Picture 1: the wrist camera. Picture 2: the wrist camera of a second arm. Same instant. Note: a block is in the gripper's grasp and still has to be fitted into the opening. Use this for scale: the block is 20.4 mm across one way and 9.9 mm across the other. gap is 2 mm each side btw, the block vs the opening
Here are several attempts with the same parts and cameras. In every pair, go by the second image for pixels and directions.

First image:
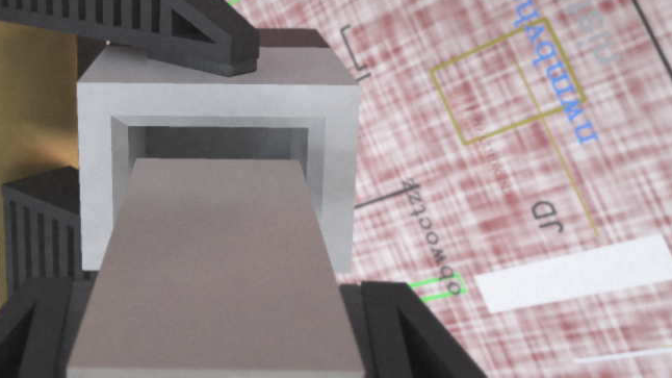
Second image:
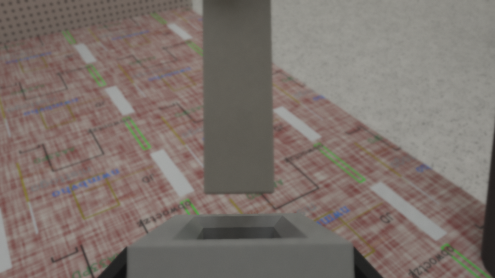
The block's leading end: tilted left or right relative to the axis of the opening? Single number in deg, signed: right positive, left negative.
0
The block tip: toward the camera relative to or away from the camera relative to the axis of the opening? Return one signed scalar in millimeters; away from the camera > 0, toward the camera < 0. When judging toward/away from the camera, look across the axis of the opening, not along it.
0.0
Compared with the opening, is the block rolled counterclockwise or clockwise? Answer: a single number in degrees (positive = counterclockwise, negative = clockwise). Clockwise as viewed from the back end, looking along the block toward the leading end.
0
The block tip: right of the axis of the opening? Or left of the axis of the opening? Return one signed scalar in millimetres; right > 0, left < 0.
0.0

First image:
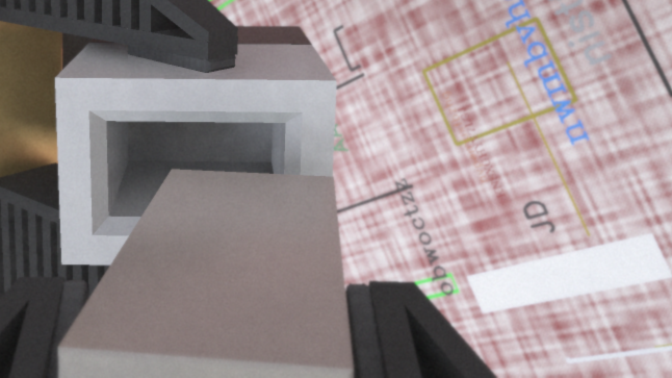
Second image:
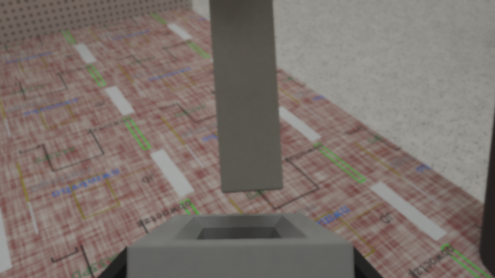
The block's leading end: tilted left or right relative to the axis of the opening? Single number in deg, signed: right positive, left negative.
3
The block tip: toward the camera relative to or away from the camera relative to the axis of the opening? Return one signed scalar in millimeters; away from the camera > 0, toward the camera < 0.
7.4
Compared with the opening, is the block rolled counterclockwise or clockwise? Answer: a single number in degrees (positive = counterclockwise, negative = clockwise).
0
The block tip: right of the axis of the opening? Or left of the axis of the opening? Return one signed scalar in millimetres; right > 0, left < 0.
2.0
